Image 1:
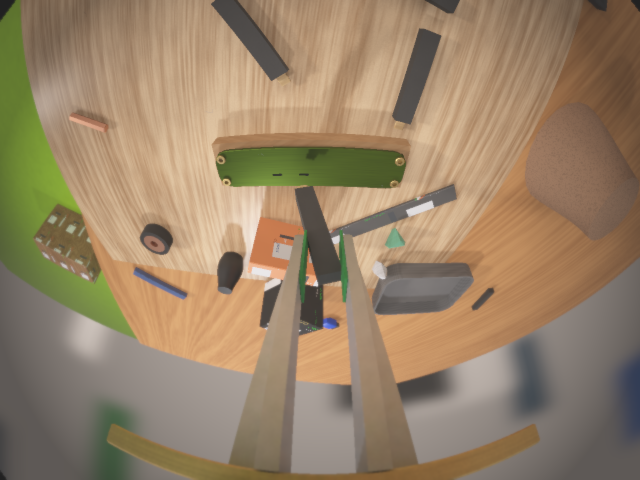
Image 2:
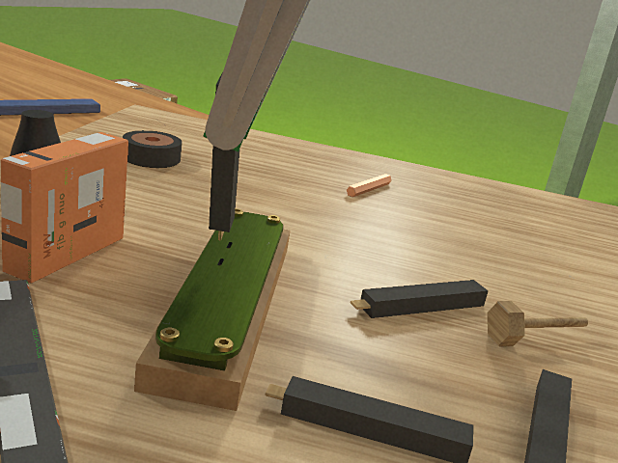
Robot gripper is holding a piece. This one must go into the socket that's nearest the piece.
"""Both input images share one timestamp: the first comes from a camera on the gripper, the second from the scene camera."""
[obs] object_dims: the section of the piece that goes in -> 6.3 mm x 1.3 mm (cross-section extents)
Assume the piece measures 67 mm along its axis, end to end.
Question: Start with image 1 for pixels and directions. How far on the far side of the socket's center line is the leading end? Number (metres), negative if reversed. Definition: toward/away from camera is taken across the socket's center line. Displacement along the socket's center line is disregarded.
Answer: 0.0013

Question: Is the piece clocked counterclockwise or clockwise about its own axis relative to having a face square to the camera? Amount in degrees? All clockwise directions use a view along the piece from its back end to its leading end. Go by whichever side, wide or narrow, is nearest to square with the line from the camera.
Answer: Unclear from this view: somewhere between 35 degrees clockwise and 6 degrees clockwise. A closer look or another angle would help.

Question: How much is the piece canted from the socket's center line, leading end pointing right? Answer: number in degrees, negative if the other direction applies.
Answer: -14

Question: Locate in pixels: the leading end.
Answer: (302, 186)

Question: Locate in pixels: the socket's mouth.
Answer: (303, 174)

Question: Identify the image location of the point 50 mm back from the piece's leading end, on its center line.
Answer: (321, 248)

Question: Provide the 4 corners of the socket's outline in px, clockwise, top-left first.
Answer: (298, 173), (309, 173), (309, 175), (298, 175)

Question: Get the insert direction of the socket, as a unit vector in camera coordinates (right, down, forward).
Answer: [0.00, -0.77, 0.64]

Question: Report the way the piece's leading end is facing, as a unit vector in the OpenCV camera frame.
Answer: [-0.24, -0.75, 0.62]

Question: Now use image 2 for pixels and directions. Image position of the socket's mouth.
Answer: (220, 262)

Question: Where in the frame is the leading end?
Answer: (221, 236)

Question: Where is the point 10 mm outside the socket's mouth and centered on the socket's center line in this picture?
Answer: (223, 239)

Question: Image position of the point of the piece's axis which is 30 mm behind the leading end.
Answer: (225, 172)

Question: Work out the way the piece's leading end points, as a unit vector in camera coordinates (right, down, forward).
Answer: [-0.13, 0.79, 0.59]

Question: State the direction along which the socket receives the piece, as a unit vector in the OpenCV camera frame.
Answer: [-0.15, 0.91, 0.39]

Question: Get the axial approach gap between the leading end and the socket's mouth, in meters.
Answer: 0.0111 m

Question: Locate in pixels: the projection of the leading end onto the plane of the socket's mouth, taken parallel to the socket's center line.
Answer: (218, 261)

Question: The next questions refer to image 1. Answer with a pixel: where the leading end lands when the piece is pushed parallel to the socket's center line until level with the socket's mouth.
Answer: (303, 176)
